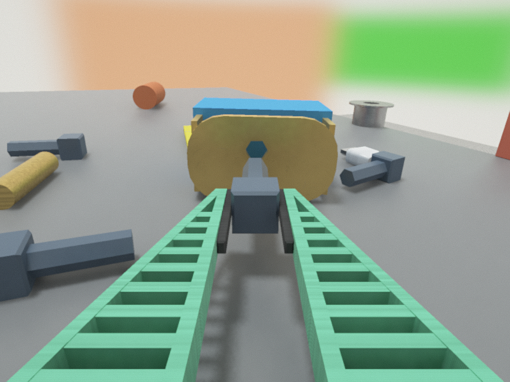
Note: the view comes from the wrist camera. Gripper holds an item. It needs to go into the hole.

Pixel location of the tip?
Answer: x=255, y=168

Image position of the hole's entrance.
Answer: x=256, y=150

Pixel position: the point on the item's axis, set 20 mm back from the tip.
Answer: x=255, y=184

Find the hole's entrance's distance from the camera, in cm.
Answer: 15.8 cm

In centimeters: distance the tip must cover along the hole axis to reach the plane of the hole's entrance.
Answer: 1.49 cm

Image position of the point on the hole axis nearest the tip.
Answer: x=256, y=160

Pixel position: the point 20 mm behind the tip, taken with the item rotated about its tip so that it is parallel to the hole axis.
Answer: x=255, y=184

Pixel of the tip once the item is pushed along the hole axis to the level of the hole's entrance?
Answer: x=255, y=158

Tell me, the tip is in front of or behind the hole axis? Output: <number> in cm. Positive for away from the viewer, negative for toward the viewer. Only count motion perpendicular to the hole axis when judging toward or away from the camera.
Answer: 0.38

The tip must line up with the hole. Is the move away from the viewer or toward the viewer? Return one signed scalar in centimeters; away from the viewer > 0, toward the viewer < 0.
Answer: -0.38

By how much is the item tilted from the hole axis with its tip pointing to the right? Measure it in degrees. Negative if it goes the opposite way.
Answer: 0

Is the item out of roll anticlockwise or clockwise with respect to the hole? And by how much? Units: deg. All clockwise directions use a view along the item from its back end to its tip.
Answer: 2 degrees anticlockwise

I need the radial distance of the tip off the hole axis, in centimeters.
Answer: 0.38
